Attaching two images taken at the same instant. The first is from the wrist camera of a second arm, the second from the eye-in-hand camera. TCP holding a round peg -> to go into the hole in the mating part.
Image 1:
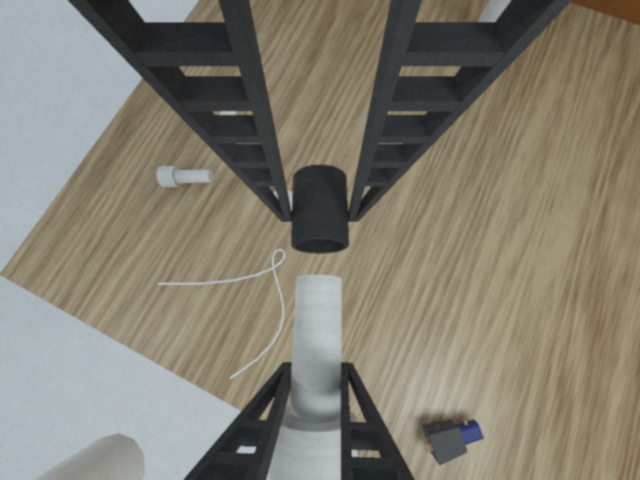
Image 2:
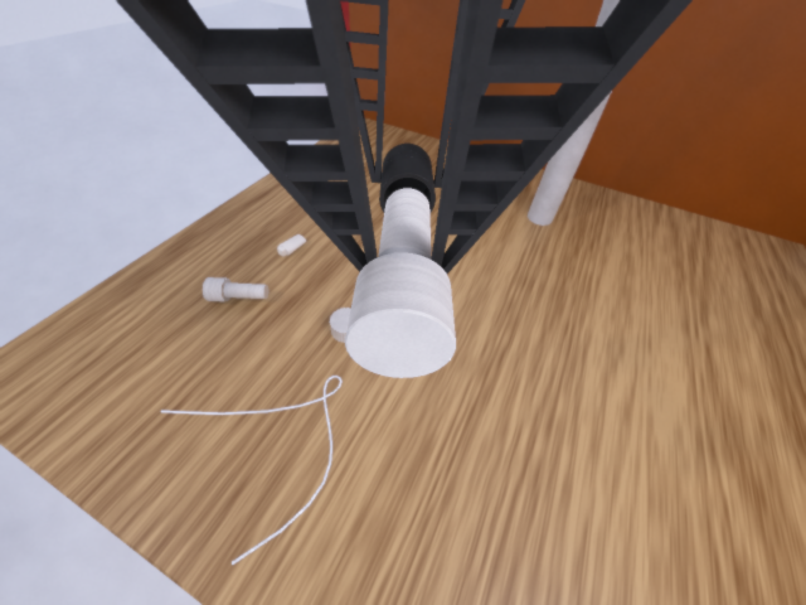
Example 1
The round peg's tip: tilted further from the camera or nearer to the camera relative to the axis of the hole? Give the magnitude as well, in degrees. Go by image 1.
0°
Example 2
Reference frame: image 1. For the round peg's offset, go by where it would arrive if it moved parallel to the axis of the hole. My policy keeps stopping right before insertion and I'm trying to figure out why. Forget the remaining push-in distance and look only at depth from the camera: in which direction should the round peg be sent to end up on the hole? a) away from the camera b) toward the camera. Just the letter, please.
a
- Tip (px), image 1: (319, 278)
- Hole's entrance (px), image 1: (320, 246)
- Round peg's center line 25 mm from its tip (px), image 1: (317, 348)
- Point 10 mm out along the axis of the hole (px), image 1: (320, 270)
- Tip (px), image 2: (407, 209)
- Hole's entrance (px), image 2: (407, 200)
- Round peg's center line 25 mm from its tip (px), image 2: (405, 247)
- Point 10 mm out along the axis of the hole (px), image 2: (407, 212)
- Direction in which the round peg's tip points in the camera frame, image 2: [0.04, -0.71, 0.70]
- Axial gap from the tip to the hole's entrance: 13.9 mm
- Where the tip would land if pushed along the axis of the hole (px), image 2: (407, 191)
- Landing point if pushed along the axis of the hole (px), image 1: (318, 244)
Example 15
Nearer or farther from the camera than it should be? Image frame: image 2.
nearer
